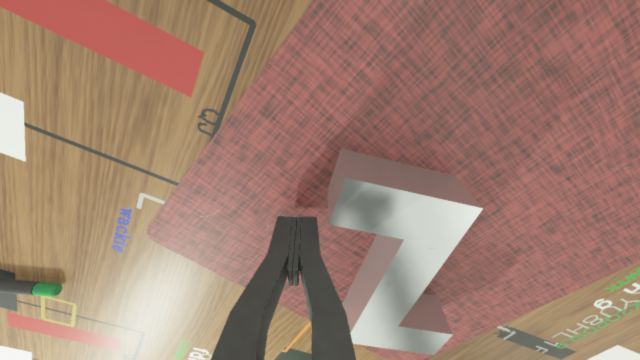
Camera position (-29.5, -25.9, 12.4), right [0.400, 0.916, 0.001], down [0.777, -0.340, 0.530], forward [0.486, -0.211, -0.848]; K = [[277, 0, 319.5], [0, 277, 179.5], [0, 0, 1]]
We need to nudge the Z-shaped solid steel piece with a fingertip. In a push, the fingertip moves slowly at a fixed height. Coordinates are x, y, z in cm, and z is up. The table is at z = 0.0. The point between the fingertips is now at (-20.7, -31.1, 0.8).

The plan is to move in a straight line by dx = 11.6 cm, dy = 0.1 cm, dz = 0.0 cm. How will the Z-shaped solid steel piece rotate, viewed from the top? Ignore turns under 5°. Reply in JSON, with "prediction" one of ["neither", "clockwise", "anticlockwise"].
{"prediction": "anticlockwise"}
